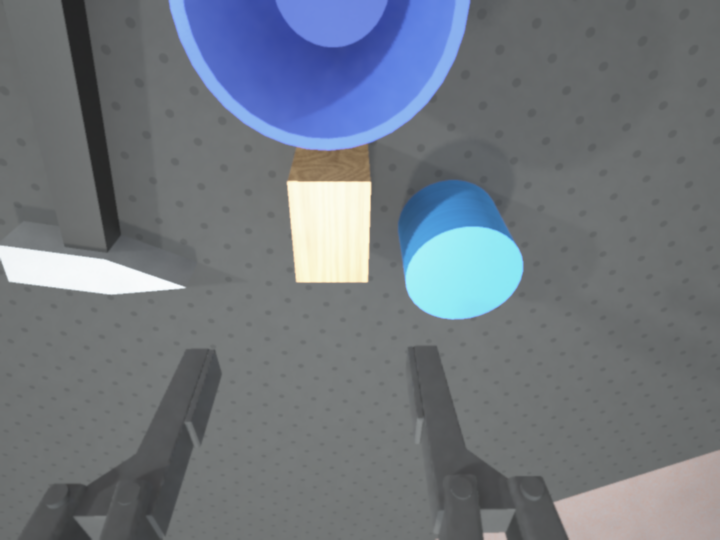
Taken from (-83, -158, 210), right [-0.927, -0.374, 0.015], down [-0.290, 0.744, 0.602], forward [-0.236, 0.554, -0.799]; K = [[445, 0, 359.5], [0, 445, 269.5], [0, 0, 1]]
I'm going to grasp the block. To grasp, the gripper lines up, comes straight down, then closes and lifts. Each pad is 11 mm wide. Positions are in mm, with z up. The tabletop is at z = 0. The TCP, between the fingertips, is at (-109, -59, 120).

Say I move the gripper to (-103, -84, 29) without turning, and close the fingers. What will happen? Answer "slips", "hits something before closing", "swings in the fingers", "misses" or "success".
success

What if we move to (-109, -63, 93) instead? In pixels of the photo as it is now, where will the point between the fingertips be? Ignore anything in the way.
(321, 293)

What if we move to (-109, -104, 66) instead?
(365, 155)
